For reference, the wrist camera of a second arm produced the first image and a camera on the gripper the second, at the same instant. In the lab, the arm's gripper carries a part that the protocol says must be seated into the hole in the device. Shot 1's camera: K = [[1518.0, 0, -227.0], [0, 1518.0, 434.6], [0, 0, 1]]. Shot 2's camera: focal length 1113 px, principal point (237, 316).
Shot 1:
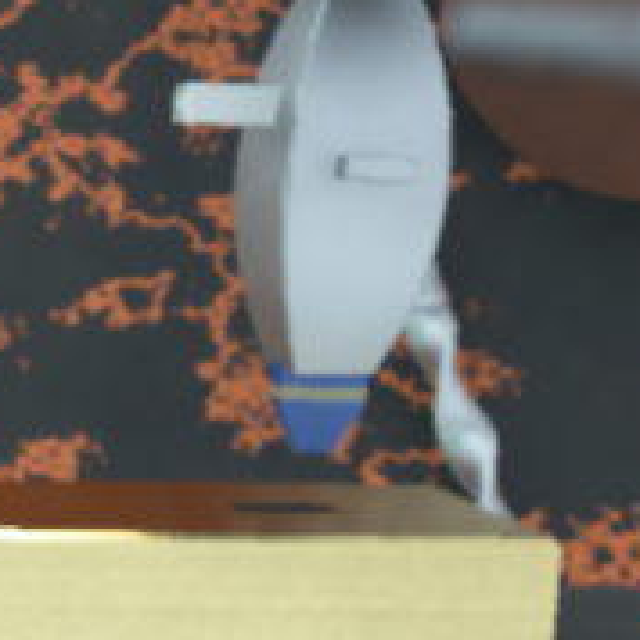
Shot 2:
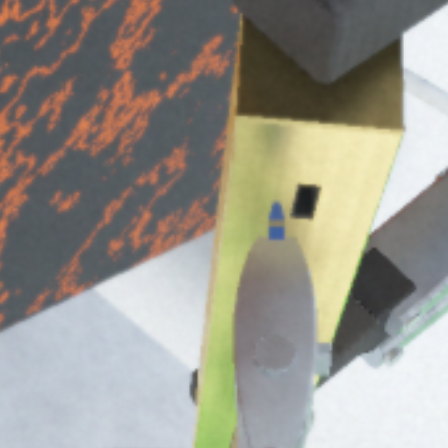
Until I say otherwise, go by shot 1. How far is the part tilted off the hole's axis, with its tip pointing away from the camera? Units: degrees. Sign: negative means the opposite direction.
1

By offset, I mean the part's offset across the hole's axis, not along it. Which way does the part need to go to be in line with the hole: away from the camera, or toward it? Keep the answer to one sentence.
It needs to go toward the camera.

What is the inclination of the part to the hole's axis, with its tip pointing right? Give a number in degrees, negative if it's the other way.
-2
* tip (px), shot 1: (311, 450)
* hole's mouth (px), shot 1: (283, 508)
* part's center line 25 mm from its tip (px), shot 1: (353, 31)
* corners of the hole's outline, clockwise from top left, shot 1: (231, 504), (325, 505), (337, 512), (240, 510)
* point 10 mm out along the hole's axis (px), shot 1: (294, 340)
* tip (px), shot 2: (276, 208)
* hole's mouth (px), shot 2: (305, 202)
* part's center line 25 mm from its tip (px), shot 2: (274, 436)
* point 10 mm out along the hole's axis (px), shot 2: (303, 284)
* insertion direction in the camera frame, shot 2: [0.05, -0.87, 0.48]
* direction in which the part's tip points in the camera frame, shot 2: [0.03, -0.87, 0.50]
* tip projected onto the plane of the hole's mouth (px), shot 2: (277, 185)
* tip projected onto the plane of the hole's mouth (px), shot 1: (308, 498)
